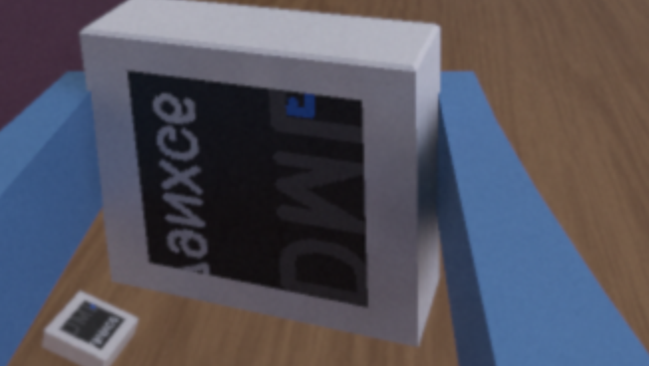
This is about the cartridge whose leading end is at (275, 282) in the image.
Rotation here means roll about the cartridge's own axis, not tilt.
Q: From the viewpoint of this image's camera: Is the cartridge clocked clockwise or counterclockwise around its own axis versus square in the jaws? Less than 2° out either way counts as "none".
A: Clockwise

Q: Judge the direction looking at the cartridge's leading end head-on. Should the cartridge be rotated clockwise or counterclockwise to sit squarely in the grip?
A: Clockwise

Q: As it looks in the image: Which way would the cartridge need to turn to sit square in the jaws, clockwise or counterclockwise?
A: Counterclockwise

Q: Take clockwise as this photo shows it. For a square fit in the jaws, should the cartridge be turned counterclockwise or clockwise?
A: Counterclockwise
